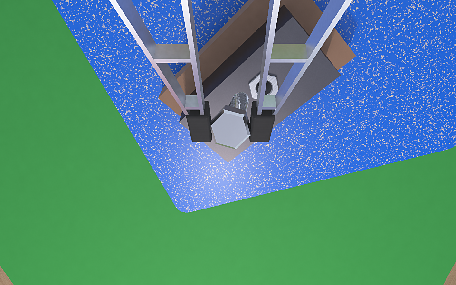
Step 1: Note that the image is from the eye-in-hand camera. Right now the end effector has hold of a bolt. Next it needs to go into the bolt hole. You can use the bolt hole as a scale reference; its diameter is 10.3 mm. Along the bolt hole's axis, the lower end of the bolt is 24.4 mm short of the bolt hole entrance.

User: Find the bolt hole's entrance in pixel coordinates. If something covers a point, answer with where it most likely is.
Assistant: (264, 88)
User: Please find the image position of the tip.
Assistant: (240, 99)
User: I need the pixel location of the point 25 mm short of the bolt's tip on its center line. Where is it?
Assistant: (237, 110)
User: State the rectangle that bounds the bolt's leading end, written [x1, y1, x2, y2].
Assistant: [232, 91, 248, 107]
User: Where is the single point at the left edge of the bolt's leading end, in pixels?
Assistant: (232, 101)
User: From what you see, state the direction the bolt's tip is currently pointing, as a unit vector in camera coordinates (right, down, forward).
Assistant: [0.12, -0.33, 0.94]
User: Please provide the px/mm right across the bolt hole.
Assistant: 1.5
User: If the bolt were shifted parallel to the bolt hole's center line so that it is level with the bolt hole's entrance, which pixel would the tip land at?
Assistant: (240, 83)
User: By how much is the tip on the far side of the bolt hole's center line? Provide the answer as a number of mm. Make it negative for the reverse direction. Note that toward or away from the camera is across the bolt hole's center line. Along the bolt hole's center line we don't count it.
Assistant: -5.8
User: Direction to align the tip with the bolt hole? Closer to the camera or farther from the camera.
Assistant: Farther
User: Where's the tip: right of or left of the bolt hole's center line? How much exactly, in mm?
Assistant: 15.2 mm left
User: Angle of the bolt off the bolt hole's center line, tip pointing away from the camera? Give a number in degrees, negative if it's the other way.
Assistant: 15
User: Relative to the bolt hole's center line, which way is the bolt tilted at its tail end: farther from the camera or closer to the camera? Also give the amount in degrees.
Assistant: 15° closer
